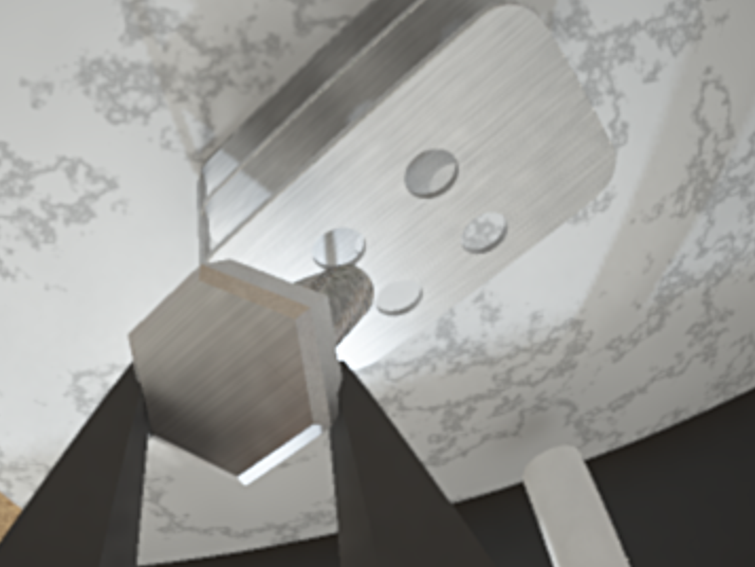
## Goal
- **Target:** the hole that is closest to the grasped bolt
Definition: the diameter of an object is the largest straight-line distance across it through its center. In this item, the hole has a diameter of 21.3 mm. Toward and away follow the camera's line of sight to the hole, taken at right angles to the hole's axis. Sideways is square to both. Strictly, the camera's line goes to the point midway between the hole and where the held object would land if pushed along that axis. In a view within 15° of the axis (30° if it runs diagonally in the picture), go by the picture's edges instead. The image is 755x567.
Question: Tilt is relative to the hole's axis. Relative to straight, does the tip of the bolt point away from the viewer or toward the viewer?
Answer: away
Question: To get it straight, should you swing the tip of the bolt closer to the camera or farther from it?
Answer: closer
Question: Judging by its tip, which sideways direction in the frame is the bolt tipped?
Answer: Right
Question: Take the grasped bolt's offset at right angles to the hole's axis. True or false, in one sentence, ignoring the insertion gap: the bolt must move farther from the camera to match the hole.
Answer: True, it must move farther from the camera.
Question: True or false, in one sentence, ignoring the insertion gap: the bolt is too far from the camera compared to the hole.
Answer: False, it is not too far from the camera.
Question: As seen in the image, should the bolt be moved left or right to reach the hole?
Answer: Right
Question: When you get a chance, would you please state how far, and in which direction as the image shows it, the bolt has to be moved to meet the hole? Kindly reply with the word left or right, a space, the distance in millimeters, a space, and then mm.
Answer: right 2.2 mm
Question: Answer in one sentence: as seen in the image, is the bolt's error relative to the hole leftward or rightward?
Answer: Its error is leftward.
